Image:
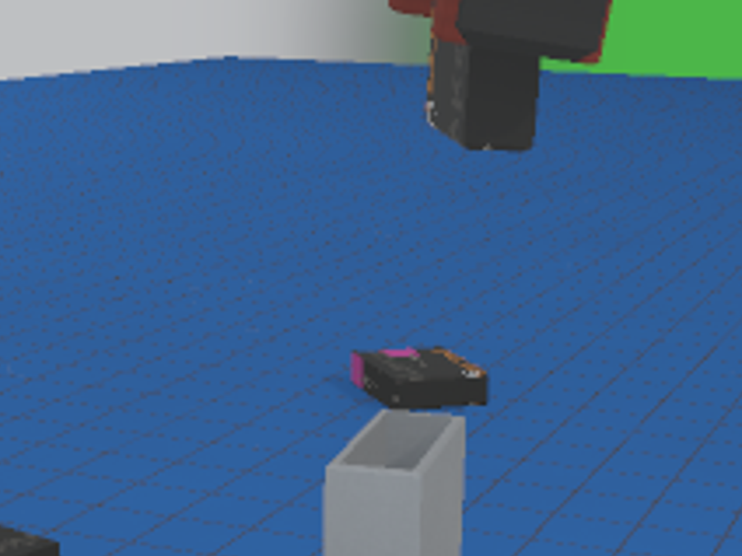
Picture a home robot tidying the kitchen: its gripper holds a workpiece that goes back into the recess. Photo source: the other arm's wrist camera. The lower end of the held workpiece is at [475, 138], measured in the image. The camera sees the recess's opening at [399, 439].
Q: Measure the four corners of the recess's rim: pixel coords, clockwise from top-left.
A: [387, 411], [454, 417], [413, 470], [338, 463]
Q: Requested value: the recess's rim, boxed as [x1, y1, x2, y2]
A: [338, 411, 454, 470]
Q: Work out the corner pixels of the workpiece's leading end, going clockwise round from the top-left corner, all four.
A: [430, 126], [483, 128], [525, 152], [467, 149]
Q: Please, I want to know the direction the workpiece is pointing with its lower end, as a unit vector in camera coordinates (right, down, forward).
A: [-0.06, 0.93, 0.35]
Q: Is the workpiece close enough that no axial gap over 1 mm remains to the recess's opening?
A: no
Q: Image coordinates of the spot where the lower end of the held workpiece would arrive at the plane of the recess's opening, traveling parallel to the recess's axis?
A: [463, 452]
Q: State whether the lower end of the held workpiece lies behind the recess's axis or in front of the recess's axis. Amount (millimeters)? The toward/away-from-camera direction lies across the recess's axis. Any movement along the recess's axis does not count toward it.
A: 5.6 mm in front
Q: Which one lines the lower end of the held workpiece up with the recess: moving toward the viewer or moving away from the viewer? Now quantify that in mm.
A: 5.6 mm away
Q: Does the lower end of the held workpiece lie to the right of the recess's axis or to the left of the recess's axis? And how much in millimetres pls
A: 9.0 mm right
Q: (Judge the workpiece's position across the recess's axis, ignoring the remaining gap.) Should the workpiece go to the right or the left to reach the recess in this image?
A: The left
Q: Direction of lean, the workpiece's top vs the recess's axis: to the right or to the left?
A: right
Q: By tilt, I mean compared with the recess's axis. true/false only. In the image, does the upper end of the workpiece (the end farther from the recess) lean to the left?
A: false
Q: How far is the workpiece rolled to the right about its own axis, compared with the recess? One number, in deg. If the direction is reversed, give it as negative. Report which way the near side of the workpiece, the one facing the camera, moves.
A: 22
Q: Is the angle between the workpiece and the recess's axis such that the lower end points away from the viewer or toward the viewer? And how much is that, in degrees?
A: 0 deg
